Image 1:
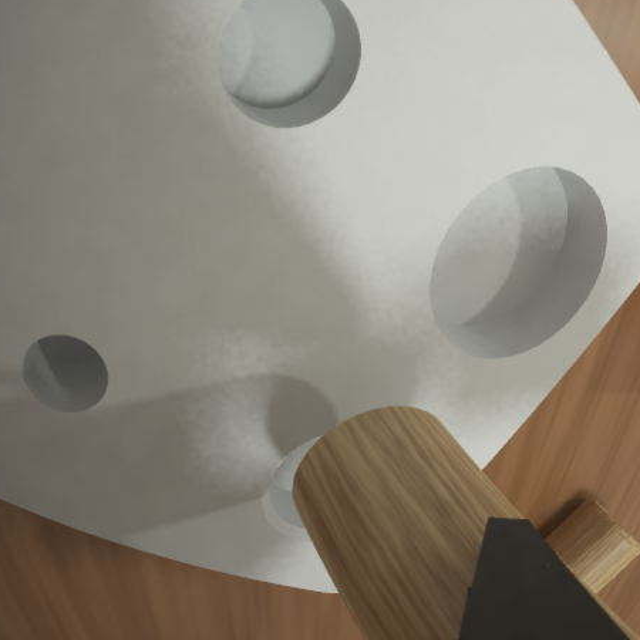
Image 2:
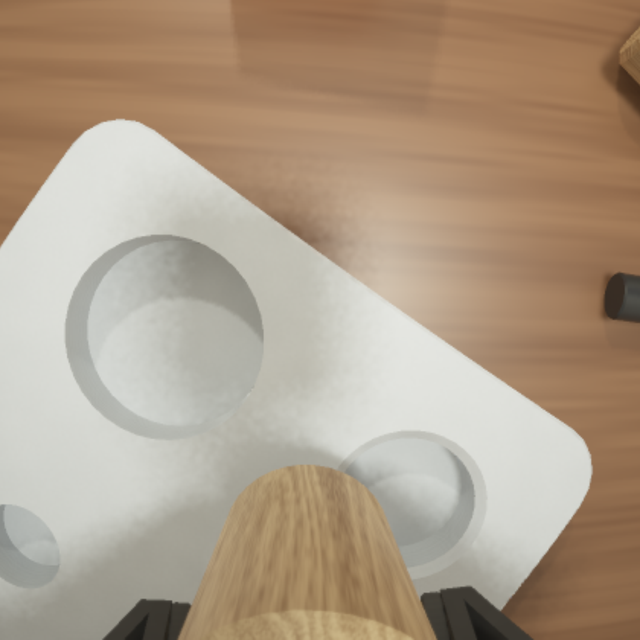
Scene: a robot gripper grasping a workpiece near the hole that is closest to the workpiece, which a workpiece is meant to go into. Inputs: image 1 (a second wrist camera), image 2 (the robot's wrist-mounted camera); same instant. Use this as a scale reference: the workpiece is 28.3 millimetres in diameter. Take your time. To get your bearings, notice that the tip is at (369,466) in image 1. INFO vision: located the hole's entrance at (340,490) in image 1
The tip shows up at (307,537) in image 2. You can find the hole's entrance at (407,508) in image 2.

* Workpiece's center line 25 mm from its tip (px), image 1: (446,579)
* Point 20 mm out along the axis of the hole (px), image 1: (379,565)
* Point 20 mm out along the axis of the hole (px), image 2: (425,547)
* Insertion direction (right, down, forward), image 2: [-0.07, 0.14, 0.99]
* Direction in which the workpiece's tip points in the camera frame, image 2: [-0.07, 0.18, 0.98]
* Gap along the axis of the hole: 13.4 mm
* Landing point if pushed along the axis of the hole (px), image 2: (306,512)
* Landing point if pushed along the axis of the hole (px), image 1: (341,416)
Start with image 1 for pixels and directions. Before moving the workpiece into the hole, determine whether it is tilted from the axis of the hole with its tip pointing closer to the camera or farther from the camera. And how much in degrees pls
Closer, 1°
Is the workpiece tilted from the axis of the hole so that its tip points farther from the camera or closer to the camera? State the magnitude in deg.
Closer, 1°
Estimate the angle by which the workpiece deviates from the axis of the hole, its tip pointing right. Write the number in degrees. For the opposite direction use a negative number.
-2
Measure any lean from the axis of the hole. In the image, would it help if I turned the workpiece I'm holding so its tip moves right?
Yes
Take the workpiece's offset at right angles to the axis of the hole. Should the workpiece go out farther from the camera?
Yes
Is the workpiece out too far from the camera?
No
